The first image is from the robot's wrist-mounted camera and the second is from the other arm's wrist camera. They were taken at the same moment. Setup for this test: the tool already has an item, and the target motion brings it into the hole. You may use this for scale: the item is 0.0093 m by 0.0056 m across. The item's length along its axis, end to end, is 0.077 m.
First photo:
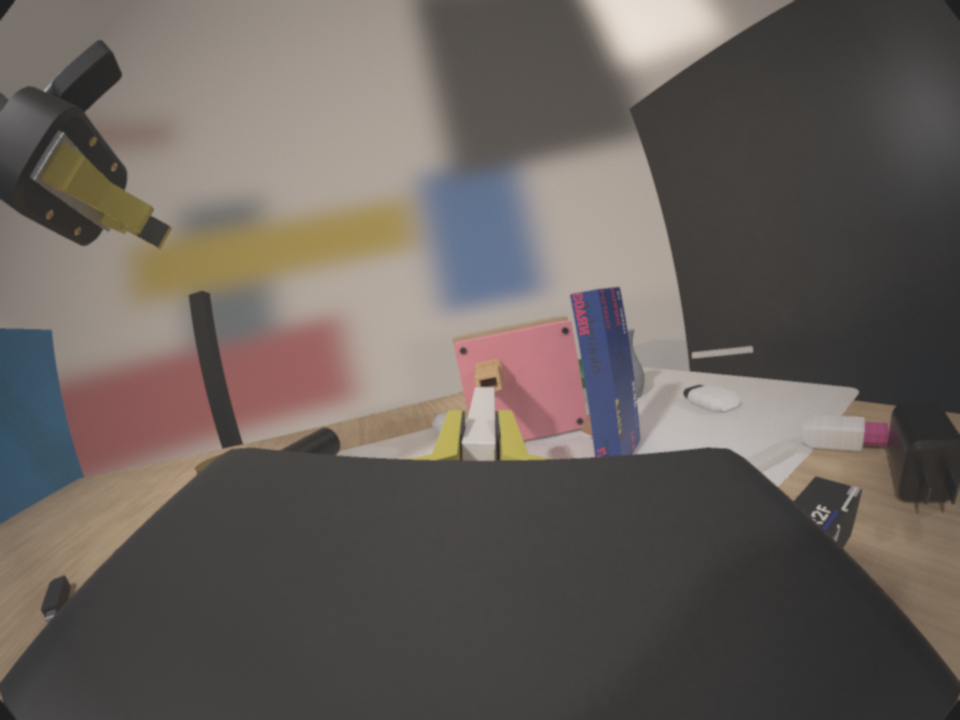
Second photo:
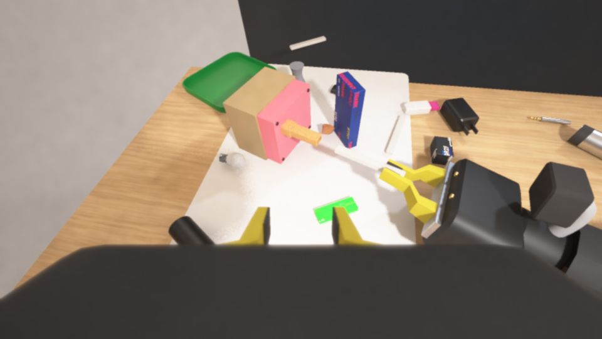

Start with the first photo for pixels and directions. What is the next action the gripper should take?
Twist the item 12° anticlockwise, as seen from its rear end. Shift the item 1.7 mm to the right. Then slide it straight in.
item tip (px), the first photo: [484, 393]
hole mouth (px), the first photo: [488, 383]
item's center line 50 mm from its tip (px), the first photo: [481, 423]
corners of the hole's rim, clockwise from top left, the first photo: [478, 380], [496, 376], [498, 387], [481, 390]
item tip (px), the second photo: [336, 148]
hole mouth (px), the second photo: [319, 140]
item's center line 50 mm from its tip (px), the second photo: [378, 165]
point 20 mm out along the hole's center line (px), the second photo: [334, 146]
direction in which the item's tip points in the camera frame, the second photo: [-0.85, -0.39, 0.35]
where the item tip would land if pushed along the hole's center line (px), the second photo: [318, 141]
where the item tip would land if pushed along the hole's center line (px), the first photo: [485, 384]

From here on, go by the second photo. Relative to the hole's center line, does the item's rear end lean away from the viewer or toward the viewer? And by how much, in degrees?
0°
